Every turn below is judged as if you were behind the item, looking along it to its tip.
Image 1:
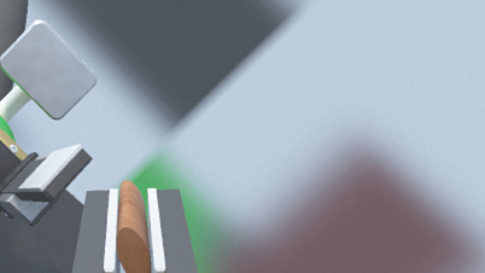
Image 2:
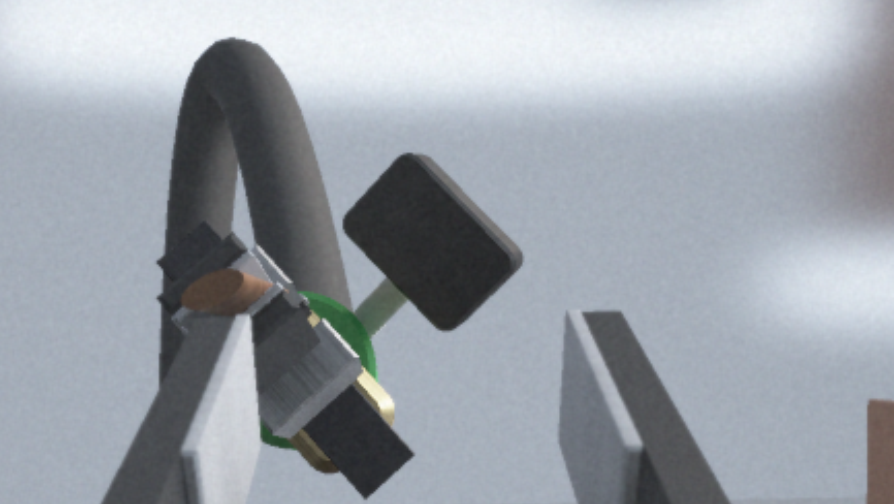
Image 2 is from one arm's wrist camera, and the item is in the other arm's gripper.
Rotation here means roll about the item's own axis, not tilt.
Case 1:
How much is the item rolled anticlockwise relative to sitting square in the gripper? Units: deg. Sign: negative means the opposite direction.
18
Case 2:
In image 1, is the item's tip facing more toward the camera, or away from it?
Away
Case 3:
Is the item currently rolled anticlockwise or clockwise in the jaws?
Anticlockwise
